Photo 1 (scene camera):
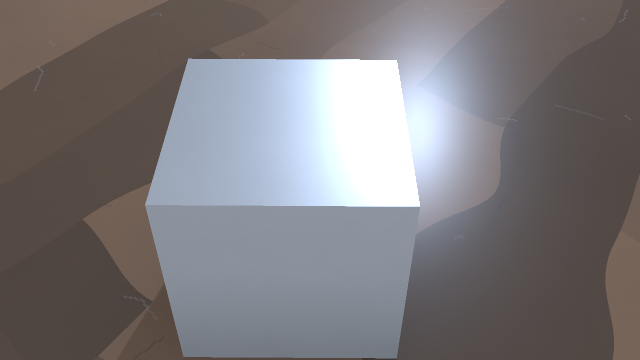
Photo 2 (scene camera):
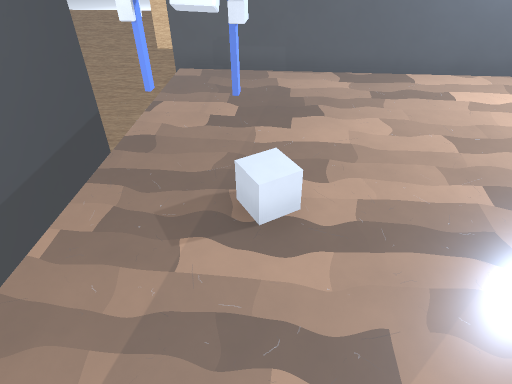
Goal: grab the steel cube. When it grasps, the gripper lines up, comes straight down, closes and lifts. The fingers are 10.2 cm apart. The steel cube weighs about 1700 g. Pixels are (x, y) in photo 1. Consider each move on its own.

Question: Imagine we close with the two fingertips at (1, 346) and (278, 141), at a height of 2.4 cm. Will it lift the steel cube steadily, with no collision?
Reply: No

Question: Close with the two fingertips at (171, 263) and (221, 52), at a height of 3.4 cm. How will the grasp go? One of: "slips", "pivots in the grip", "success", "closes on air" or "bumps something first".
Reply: bumps something first
